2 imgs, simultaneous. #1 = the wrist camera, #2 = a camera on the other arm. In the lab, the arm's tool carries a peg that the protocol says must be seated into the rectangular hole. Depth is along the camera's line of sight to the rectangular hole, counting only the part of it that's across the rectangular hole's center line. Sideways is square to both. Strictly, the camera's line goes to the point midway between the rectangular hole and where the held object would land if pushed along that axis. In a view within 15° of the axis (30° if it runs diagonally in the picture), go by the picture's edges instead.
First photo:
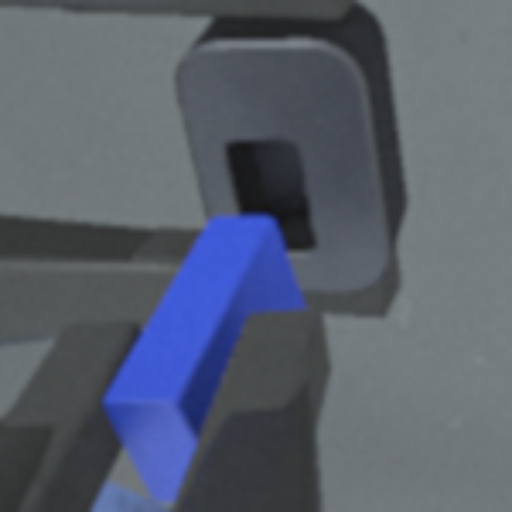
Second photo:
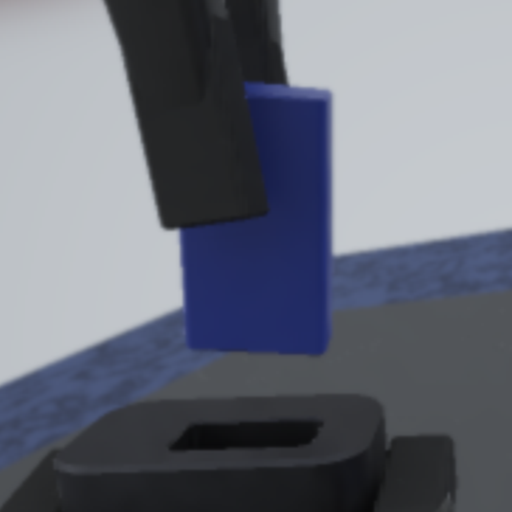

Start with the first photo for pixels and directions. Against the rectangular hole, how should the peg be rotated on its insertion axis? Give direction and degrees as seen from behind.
Clockwise 4°

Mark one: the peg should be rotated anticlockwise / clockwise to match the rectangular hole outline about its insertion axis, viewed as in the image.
clockwise

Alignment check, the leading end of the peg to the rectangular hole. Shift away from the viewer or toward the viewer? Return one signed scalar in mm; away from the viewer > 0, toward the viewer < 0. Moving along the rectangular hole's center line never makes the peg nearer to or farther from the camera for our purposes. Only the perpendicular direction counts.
-1.9

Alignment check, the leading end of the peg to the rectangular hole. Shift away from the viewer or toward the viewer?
Toward

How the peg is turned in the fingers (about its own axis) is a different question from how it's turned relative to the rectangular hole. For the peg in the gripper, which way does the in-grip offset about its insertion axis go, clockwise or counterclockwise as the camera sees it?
counterclockwise

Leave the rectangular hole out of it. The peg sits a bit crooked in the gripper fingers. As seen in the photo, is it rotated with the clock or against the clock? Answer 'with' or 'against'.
against

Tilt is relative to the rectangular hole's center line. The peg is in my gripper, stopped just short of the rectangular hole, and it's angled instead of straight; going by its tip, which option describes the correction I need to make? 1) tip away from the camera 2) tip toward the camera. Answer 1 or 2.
1

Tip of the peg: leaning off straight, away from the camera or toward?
Toward
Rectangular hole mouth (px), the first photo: x=270, y=199
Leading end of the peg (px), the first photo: x=259, y=266
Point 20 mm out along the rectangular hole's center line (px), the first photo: x=228, y=283
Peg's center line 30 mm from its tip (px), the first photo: x=166, y=447
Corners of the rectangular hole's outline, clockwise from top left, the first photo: x=221, y=142, x=295, y=140, x=316, y=253, x=246, y=254
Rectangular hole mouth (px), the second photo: x=247, y=433
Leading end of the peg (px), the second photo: x=261, y=340
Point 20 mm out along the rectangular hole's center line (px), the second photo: x=227, y=281
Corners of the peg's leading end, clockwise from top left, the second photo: x=200, y=324, x=333, y=330, x=325, y=356, x=183, y=350
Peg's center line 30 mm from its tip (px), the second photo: x=254, y=96
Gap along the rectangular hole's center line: 12.0 mm
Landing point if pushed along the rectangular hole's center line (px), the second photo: x=272, y=429
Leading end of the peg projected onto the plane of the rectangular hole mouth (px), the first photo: x=282, y=217
